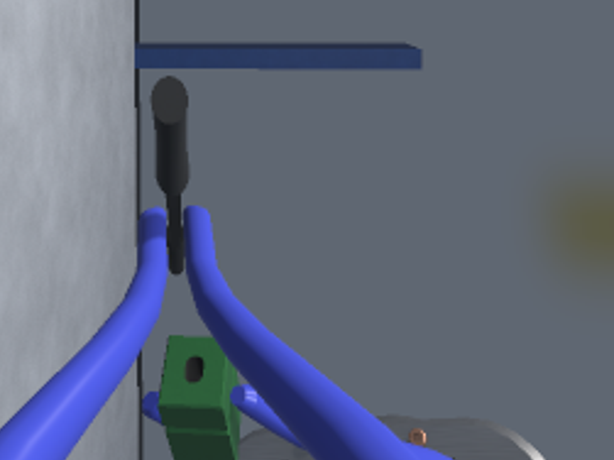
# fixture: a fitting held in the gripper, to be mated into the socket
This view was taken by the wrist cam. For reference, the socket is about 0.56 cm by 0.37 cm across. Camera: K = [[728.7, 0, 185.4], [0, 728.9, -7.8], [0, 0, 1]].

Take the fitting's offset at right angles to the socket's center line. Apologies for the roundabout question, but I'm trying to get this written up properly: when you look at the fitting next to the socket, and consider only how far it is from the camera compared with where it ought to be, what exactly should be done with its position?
Move it closer to the camera

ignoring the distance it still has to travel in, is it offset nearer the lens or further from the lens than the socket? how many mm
further from the lens, 3.5 mm

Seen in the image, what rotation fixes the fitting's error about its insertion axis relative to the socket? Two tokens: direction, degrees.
clockwise 10

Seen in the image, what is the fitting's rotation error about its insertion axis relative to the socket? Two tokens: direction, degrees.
anticlockwise 10

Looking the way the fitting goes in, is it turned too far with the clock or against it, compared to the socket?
Against it

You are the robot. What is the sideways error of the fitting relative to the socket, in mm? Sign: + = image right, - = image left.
+1.4 mm

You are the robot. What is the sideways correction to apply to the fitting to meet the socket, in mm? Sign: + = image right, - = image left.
-1.4 mm

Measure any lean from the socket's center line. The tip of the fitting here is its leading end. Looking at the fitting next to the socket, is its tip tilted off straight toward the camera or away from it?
Its tip is tilted off away from the camera.

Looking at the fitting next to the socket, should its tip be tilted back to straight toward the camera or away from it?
Its tip should be tilted back toward the camera.

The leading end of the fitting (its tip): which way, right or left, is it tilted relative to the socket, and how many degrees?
Left, 7°

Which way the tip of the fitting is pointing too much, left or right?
It points too much to the left.

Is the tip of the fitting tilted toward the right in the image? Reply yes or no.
no
